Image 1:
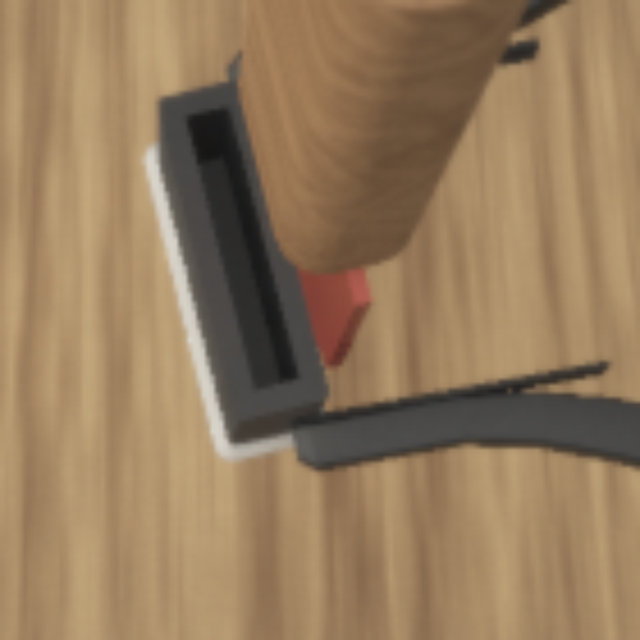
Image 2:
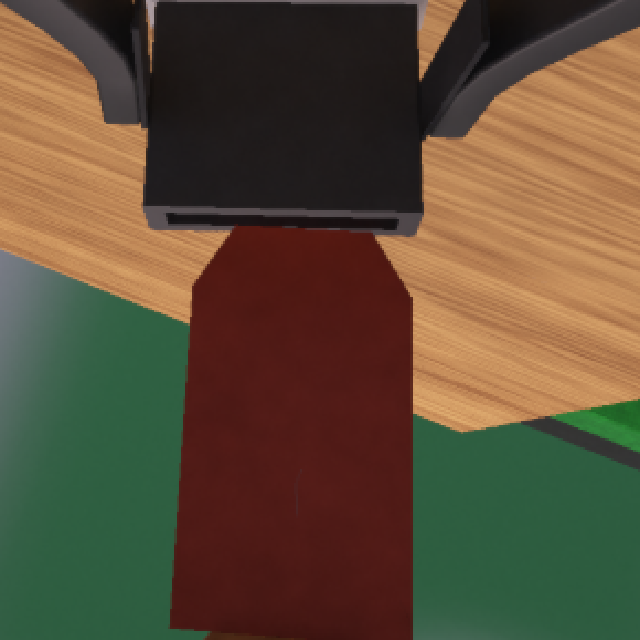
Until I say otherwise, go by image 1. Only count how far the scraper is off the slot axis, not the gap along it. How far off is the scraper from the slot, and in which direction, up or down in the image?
1.4 mm down
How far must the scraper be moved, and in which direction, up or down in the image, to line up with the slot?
1.4 mm up
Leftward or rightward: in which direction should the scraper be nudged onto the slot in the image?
Leftward
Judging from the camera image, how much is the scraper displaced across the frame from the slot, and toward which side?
5.7 mm toward the right
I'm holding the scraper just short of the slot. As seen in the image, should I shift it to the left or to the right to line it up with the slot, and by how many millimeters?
To the left, 5.7 mm
